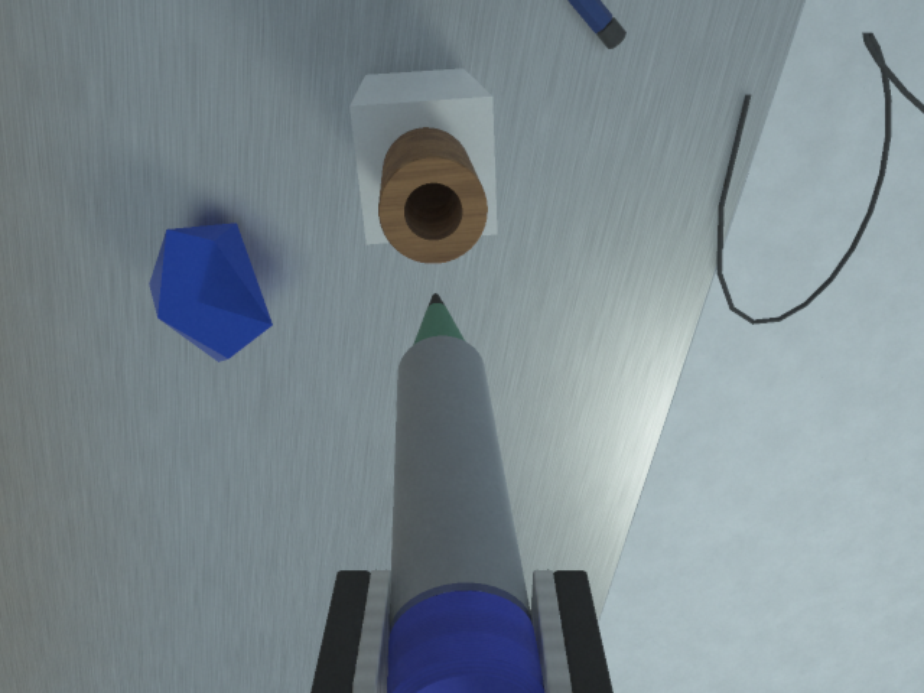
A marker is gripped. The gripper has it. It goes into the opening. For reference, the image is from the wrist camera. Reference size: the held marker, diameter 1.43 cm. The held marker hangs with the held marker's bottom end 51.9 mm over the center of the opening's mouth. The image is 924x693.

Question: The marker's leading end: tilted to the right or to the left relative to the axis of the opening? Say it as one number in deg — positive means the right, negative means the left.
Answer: 1
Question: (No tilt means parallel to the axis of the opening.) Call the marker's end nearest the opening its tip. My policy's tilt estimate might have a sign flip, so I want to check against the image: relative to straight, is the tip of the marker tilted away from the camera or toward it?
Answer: The tip is tilted toward the camera.
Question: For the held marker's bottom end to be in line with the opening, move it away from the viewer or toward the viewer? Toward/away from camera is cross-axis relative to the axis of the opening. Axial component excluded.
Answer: toward
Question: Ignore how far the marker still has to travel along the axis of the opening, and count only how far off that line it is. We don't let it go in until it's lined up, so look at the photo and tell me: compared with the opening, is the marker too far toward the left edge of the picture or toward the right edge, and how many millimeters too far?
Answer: Toward the left edge, 2.2 mm
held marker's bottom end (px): (435, 296)
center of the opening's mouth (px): (433, 212)
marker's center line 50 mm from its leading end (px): (446, 443)
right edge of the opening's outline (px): (462, 208)
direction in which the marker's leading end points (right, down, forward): [-0.06, -0.47, 0.88]
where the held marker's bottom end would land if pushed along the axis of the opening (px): (426, 224)
